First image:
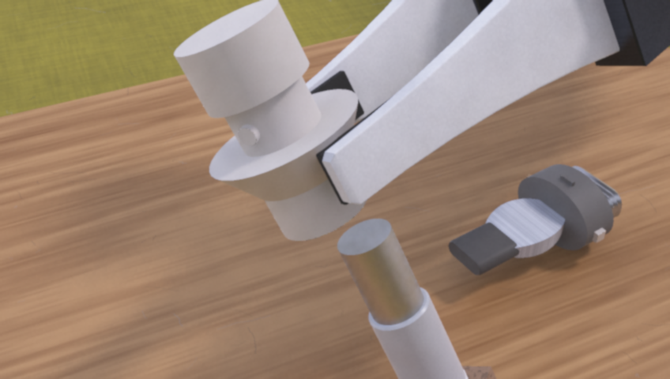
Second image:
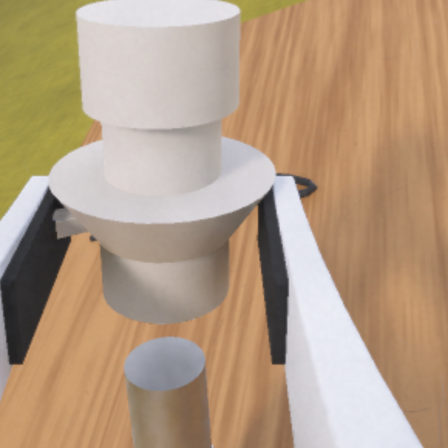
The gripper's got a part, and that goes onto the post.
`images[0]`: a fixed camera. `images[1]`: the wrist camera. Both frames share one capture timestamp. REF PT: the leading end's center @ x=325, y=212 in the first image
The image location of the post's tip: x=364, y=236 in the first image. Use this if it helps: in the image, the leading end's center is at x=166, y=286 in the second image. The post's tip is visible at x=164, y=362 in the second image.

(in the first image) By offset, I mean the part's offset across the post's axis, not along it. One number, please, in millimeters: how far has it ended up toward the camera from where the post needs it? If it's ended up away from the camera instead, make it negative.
+1.9 mm
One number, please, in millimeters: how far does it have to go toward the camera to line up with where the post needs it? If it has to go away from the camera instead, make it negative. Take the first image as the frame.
-1.9 mm
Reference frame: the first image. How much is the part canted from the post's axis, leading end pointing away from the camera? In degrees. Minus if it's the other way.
-3
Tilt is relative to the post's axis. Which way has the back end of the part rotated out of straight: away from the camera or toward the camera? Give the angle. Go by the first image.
Away from the camera, 3°
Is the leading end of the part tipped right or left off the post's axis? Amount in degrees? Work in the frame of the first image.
right, 1 degree
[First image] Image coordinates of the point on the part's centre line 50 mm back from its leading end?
x=235, y=44
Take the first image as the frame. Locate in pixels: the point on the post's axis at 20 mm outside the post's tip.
x=334, y=176
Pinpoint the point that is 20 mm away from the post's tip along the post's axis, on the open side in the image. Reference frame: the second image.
x=155, y=272
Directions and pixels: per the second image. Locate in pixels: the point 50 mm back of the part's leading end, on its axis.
x=159, y=36
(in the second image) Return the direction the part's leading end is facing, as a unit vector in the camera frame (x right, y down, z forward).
[0.00, 0.94, 0.33]
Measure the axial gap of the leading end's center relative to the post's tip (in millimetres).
12.7 mm
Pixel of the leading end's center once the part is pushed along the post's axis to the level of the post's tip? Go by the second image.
x=171, y=340
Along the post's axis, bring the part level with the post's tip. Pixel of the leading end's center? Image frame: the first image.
x=344, y=250
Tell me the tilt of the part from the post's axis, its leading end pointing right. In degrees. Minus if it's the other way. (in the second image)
-3
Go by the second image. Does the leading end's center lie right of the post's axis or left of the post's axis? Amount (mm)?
right, 1.7 mm
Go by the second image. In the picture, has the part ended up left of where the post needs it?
No
